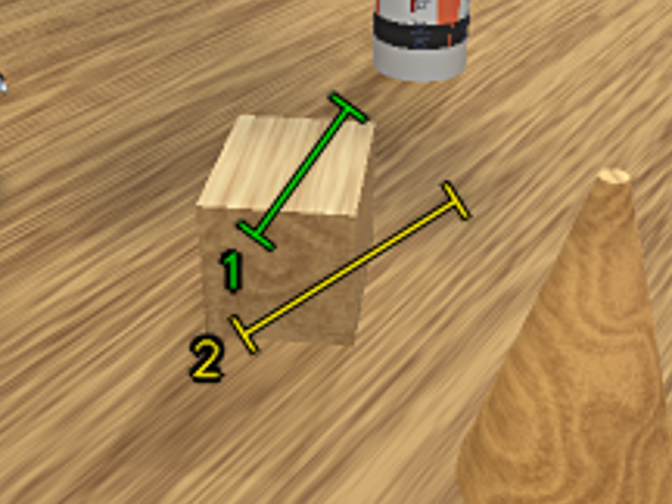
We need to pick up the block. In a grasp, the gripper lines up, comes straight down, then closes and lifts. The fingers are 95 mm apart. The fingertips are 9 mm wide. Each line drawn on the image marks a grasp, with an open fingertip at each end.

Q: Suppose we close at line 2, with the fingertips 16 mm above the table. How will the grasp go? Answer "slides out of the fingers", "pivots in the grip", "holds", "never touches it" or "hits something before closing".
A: slides out of the fingers
